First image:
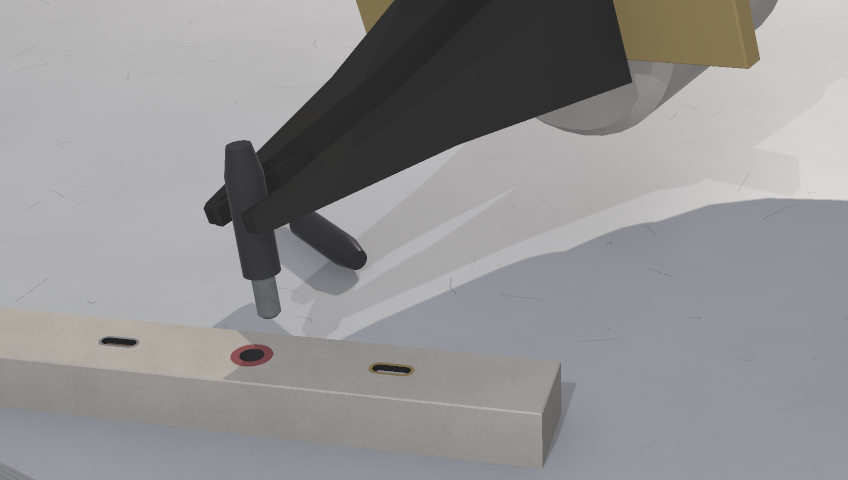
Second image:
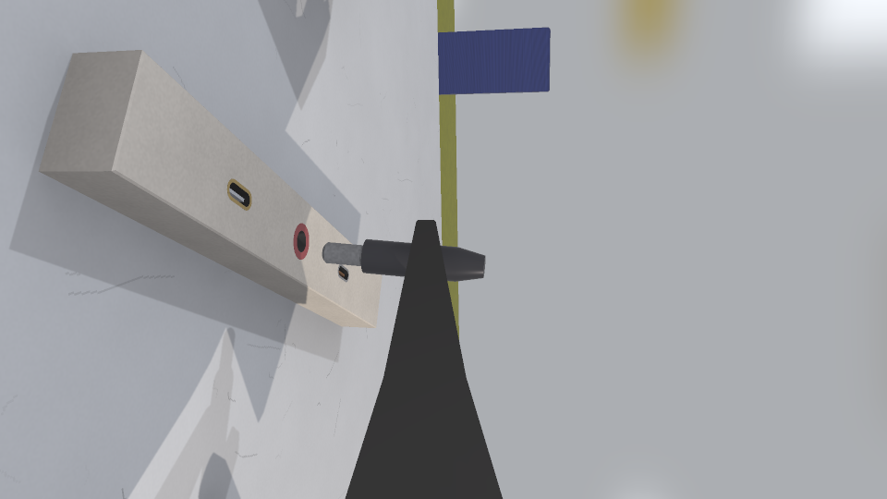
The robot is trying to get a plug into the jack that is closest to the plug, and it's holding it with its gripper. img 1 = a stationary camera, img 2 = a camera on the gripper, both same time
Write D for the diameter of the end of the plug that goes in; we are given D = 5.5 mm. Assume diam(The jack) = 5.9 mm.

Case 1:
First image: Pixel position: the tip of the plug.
(270, 315)
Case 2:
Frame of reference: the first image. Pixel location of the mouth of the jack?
(251, 355)
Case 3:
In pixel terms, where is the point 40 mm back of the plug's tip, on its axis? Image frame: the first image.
(239, 152)
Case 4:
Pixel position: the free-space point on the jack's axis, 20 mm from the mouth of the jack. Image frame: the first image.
(243, 278)
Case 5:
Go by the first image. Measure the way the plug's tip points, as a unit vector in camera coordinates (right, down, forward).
[0.13, 0.91, 0.39]
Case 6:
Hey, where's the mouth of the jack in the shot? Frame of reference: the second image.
(301, 241)
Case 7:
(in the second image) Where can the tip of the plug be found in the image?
(324, 252)
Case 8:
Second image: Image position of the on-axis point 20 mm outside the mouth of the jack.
(371, 243)
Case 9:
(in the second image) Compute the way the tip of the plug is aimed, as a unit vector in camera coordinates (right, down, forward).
[-0.99, -0.09, 0.12]
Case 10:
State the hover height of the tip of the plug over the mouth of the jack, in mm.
8.7 mm
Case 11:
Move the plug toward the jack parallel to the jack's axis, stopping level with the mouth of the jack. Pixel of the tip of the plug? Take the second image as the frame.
(293, 251)
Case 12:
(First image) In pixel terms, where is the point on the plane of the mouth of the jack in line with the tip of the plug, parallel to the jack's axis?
(273, 348)
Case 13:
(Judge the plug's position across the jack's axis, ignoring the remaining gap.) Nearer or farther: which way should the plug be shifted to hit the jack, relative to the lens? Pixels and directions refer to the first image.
Nearer
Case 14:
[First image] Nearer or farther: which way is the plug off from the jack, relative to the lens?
Farther
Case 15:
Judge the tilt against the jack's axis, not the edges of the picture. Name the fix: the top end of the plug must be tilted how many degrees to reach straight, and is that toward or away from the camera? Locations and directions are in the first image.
4 degrees toward the camera
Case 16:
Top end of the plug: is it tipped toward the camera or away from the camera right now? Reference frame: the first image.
away
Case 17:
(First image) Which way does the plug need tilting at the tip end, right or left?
Left
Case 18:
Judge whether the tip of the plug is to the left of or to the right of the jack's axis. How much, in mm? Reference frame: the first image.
right, 5.1 mm
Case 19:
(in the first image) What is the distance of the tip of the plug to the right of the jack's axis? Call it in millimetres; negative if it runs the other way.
5.1
